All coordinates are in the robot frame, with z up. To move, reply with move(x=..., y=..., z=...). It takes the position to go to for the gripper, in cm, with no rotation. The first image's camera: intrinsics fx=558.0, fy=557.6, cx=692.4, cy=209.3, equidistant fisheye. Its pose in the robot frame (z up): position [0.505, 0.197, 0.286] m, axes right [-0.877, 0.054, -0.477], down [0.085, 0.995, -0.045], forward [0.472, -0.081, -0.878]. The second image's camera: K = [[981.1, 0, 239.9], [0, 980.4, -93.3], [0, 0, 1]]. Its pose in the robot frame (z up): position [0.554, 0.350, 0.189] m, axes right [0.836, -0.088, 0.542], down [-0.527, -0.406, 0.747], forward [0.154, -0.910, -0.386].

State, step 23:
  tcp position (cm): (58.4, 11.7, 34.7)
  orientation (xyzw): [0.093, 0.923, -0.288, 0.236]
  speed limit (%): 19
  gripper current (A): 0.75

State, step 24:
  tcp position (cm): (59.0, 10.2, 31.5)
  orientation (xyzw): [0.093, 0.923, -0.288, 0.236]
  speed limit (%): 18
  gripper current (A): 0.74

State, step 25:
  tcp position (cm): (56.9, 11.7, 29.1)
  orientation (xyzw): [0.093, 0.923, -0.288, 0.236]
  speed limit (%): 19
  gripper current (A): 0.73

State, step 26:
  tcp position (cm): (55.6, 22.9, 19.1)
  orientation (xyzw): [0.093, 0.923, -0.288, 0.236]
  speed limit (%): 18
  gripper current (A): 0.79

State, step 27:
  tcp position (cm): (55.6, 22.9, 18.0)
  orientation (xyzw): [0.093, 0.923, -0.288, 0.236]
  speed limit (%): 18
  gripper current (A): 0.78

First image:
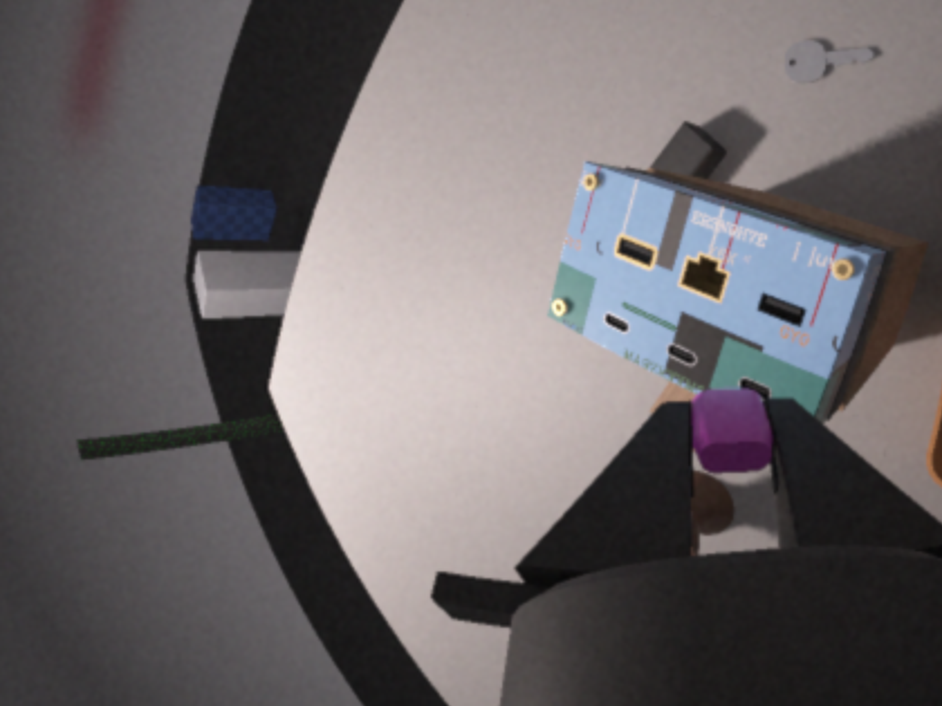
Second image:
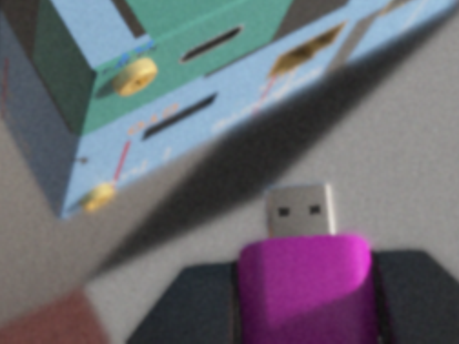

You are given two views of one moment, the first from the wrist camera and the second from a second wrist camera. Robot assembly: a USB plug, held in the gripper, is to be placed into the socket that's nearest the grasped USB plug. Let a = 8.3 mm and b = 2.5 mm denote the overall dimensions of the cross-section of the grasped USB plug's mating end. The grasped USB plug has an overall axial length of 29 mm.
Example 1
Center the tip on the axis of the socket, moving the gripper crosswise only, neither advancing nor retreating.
move(x=55.7, y=23.3, z=18.0)
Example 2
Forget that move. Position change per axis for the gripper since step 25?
(-1.3, 11.2, -11.1)
